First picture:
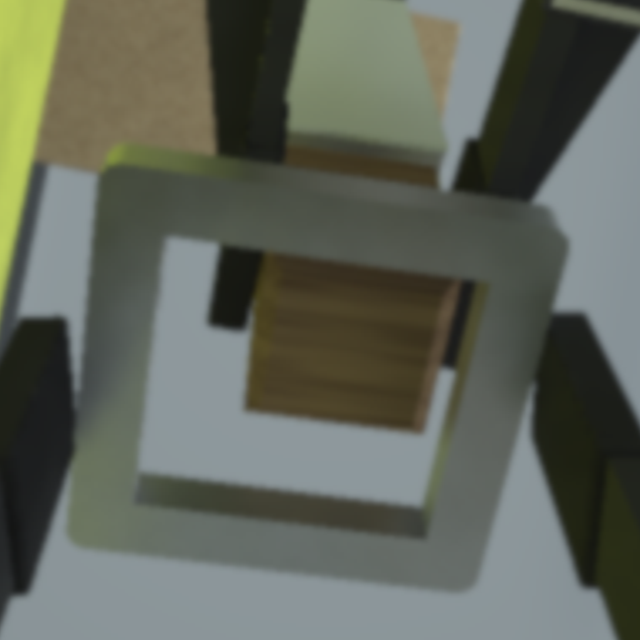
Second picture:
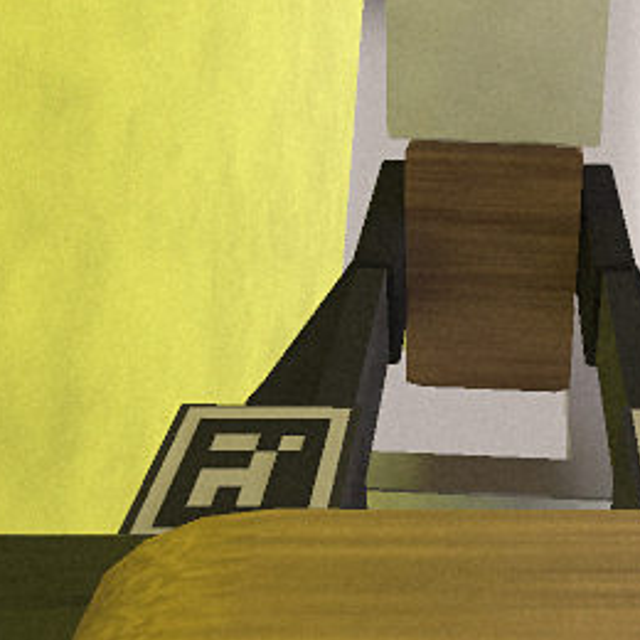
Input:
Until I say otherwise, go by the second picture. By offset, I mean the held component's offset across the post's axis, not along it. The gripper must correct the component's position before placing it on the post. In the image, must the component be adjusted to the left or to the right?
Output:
To the right
